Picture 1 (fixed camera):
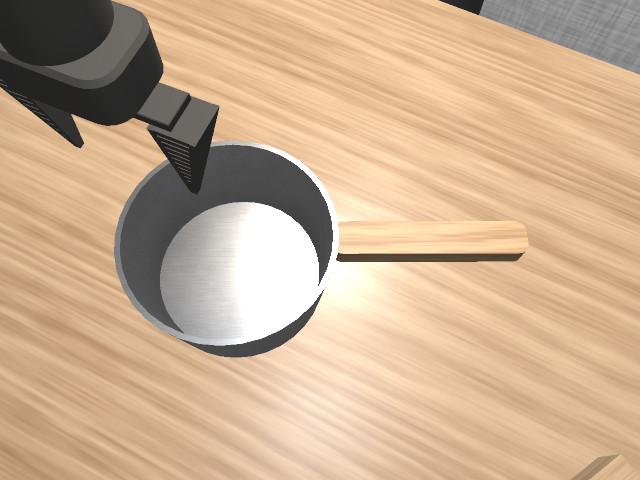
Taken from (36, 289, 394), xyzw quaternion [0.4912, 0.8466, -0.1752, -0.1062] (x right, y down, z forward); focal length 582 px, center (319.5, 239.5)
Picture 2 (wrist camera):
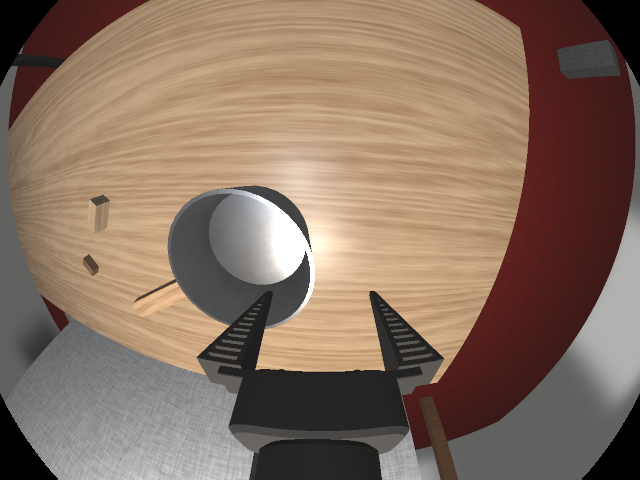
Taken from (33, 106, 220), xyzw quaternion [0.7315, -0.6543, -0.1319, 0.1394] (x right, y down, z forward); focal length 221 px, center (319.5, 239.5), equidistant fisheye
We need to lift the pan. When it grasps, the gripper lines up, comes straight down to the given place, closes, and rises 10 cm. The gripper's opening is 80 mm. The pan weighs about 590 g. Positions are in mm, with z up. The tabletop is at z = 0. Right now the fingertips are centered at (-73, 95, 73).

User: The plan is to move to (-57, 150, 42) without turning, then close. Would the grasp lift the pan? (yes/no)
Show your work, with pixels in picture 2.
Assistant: Open fingertips: (224, 252) and (307, 253)
Their height above the table: 42 mm
Way in: a finger hits the pan at (309, 265).
Answer: no
